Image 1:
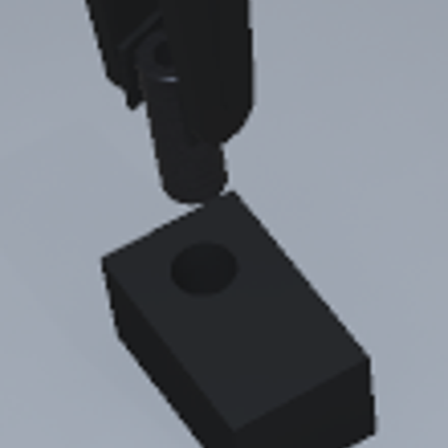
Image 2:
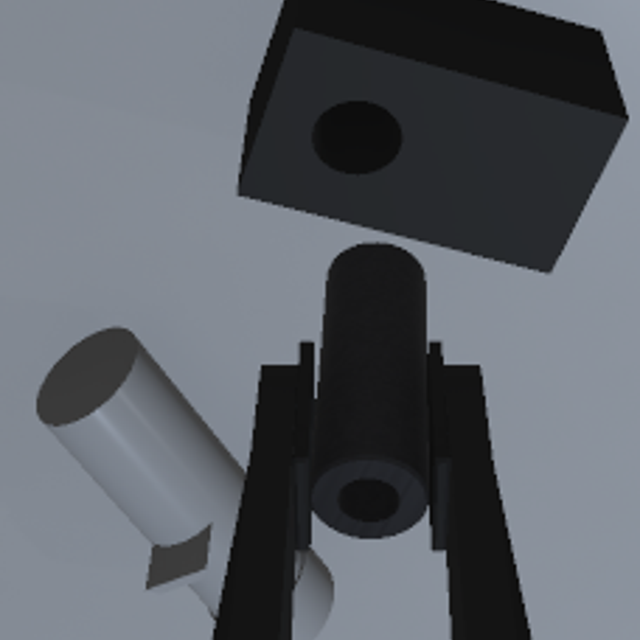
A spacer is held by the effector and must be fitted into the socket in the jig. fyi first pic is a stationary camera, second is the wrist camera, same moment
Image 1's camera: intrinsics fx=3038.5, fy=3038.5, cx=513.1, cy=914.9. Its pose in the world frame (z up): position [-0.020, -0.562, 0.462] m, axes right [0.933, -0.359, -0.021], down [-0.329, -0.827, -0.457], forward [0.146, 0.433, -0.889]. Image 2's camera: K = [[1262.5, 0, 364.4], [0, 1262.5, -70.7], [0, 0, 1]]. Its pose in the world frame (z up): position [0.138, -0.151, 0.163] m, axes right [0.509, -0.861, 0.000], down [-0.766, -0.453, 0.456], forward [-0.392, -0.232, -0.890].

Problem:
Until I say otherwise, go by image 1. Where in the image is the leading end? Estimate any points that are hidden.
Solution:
[194, 179]
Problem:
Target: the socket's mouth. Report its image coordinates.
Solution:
[203, 269]
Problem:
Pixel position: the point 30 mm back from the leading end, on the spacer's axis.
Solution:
[170, 54]
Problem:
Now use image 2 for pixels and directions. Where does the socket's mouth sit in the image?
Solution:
[357, 138]
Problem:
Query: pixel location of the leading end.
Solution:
[376, 281]
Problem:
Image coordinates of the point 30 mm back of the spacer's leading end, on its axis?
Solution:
[368, 498]
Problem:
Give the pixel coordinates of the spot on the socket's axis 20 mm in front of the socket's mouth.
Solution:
[356, 237]
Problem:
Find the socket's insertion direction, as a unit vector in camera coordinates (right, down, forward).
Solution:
[0.00, -0.46, 0.89]
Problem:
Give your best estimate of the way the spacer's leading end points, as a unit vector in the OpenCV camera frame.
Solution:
[0.03, -0.45, 0.89]
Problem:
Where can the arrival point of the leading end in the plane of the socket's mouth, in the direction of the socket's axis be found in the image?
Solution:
[374, 142]
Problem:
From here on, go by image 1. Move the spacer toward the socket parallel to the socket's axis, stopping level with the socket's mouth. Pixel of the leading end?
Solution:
[211, 278]
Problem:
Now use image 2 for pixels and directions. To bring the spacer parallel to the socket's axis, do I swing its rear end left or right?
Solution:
Right
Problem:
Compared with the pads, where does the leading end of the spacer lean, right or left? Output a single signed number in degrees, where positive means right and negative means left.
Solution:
2
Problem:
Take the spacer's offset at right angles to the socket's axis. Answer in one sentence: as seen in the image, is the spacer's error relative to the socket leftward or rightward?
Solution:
Its error is rightward.
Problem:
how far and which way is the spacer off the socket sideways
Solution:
2.4 mm right
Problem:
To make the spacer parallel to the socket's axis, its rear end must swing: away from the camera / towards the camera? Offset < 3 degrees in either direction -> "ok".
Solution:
ok
